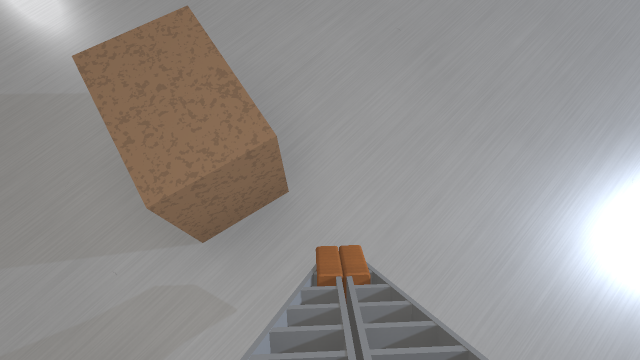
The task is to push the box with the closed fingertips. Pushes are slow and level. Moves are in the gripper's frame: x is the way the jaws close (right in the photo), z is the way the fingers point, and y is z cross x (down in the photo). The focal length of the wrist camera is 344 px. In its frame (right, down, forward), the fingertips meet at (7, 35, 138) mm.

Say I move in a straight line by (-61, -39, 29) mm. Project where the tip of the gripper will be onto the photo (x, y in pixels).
(195, 160)

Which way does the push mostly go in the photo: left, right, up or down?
left

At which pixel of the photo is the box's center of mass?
(195, 133)

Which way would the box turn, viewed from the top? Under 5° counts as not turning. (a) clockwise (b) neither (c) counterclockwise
a

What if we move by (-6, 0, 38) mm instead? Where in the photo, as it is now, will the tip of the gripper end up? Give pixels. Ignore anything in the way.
(321, 228)

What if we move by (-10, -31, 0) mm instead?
(310, 194)

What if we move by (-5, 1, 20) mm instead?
(324, 246)

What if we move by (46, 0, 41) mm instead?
(419, 222)

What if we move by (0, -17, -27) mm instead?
(345, 260)
